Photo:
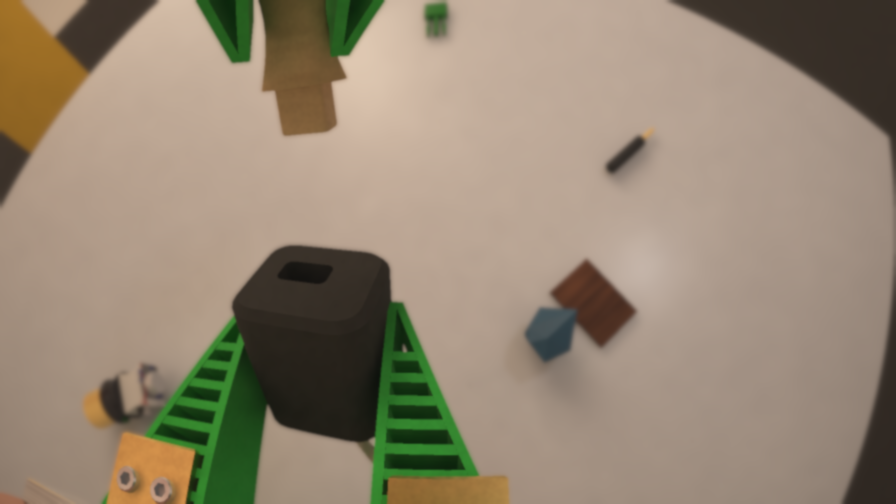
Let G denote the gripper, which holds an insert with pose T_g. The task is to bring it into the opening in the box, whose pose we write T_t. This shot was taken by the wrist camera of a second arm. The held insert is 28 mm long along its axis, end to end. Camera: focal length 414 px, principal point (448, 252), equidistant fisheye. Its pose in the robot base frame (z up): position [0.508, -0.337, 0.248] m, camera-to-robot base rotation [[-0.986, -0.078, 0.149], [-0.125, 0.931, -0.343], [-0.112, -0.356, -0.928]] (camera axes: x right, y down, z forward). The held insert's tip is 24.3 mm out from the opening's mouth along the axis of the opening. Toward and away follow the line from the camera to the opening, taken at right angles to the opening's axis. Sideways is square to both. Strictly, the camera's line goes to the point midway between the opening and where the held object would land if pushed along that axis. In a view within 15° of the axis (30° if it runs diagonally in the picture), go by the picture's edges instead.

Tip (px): (310, 130)
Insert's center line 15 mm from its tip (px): (296, 38)
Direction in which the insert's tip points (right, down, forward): [0.06, 0.85, 0.52]
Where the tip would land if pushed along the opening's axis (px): (324, 258)
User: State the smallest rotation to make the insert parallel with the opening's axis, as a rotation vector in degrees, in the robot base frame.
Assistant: [1, -4, -3]
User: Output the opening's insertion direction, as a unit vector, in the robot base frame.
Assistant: [0.05, 0.62, -0.78]
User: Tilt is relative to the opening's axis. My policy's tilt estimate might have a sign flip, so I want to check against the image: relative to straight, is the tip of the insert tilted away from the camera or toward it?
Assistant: The tip is tilted toward the camera.
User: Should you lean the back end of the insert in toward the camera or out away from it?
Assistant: toward
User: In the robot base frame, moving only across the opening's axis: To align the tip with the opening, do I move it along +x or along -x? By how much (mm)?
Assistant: 1.6 mm +x
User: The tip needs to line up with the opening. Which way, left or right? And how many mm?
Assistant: 3.9 mm left
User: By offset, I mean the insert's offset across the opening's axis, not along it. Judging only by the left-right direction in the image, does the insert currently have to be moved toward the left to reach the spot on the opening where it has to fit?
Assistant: Yes
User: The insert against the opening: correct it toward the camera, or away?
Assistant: toward the camera
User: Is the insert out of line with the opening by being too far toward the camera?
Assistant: No
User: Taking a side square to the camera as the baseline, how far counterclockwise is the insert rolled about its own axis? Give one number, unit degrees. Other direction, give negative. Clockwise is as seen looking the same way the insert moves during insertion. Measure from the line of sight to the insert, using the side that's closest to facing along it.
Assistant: -27
